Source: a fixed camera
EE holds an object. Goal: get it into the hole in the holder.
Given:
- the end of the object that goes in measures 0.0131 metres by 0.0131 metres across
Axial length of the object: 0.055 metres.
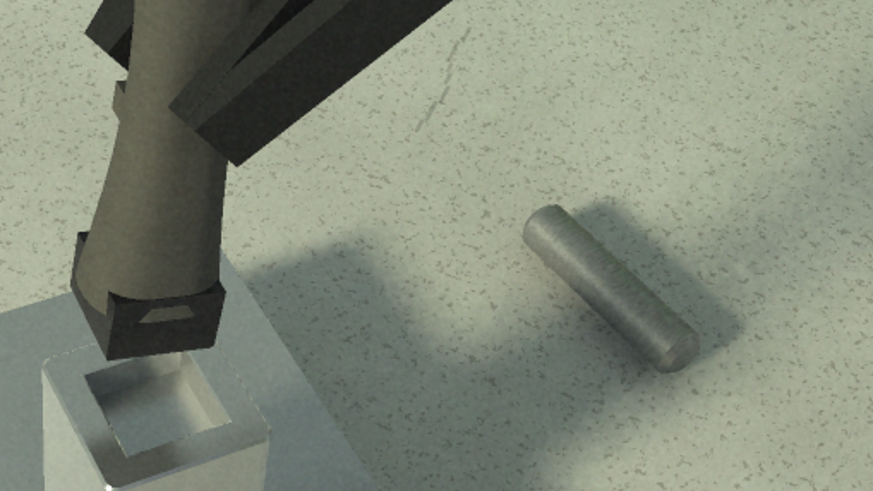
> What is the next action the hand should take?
Tilt the object's tail end 6° to the left and 10° nearer to the camera, pivoting on its lower end. Turn it 5° anticlockwise, as seen from its tail end. Shift the object 2 mm to the right and 1 mm further from the camera. Then push it straight in.
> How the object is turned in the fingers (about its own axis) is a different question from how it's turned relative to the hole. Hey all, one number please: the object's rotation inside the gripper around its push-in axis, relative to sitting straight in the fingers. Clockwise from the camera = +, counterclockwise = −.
15°
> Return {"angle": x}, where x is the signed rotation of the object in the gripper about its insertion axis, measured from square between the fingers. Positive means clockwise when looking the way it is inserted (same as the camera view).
{"angle": 15}
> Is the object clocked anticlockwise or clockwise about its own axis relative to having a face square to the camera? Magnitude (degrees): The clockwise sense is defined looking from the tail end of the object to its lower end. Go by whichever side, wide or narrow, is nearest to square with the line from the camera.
anticlockwise, 27°
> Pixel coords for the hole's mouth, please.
[155, 396]
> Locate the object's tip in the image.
[140, 319]
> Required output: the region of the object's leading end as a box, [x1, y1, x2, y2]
[72, 280, 209, 361]
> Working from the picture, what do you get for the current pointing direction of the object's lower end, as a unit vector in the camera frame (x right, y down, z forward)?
[-0.13, 0.77, 0.62]
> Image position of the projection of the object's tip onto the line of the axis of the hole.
[160, 315]
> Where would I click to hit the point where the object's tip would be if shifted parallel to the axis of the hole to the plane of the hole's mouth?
[136, 400]
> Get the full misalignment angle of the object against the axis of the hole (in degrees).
11°
